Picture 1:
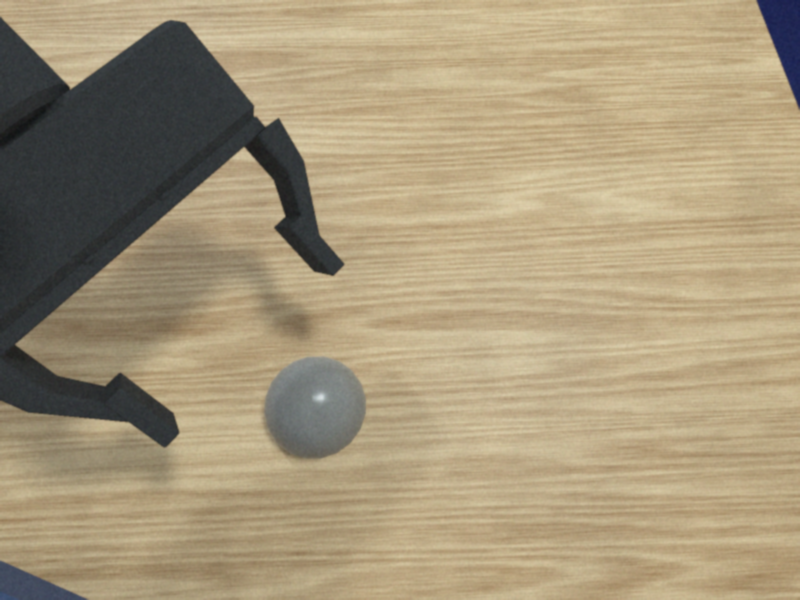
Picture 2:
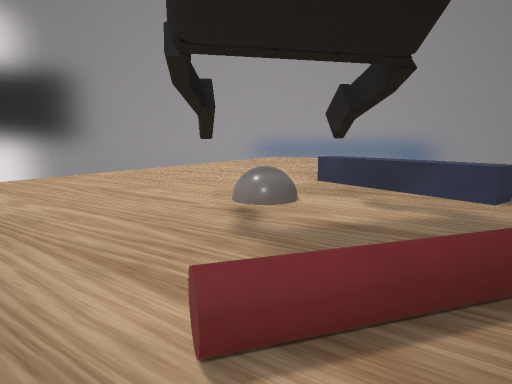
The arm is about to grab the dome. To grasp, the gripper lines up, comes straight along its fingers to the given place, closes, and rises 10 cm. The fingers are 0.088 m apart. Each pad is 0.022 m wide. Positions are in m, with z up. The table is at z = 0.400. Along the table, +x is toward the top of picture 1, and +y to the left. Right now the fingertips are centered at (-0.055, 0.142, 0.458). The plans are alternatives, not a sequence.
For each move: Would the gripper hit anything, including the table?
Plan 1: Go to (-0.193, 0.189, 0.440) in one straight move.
No.
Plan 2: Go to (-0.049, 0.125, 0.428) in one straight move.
No.
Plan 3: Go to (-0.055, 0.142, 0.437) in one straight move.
No.
